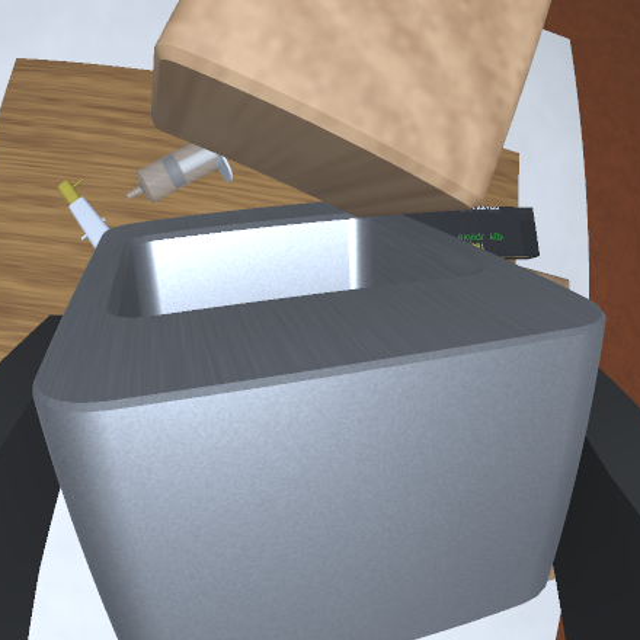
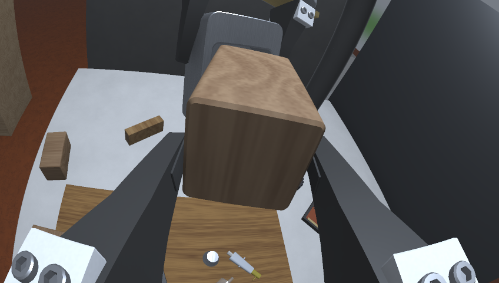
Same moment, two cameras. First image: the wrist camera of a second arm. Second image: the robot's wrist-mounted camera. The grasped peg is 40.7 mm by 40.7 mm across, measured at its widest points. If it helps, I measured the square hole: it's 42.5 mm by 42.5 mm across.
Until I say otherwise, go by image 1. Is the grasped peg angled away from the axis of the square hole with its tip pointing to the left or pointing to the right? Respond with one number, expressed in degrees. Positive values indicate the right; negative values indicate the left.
-26
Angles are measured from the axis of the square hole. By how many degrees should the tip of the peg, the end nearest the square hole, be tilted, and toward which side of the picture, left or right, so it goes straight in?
26° to the right
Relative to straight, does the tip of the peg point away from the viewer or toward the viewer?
toward
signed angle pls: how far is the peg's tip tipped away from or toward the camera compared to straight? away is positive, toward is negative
-18°
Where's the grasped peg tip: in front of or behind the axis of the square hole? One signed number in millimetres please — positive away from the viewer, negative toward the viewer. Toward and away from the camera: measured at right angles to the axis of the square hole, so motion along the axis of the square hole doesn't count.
0
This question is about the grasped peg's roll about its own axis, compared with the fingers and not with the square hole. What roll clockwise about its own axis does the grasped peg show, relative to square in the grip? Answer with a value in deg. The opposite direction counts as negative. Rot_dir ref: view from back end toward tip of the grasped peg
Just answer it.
+10
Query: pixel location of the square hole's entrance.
(275, 248)
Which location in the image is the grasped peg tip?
(286, 156)
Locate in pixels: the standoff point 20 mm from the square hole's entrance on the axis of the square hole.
(265, 105)
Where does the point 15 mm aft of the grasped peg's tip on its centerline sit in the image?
(327, 64)
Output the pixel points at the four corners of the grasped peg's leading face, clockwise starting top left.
(160, 56), (475, 209), (357, 217), (154, 128)
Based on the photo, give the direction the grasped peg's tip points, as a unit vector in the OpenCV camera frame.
[-0.38, 0.92, 0.08]
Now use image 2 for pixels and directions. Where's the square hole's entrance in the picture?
(241, 79)
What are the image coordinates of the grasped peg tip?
(248, 83)
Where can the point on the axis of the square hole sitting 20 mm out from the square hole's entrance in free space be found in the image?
(257, 86)
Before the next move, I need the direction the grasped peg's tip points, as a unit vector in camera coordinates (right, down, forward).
[0.00, -0.58, 0.82]
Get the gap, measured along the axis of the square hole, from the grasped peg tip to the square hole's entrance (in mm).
13
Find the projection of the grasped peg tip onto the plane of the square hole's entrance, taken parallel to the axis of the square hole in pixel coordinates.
(237, 78)
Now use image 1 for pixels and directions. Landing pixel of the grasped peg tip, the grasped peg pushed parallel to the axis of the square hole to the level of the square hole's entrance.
(292, 247)
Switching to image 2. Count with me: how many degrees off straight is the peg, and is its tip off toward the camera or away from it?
25 degrees, away from the camera.
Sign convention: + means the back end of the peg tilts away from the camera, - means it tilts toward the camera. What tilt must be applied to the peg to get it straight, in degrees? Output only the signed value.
+25
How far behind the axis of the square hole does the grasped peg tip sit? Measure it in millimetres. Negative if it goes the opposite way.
-2
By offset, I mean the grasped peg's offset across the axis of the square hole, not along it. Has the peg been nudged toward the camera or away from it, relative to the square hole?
Toward it
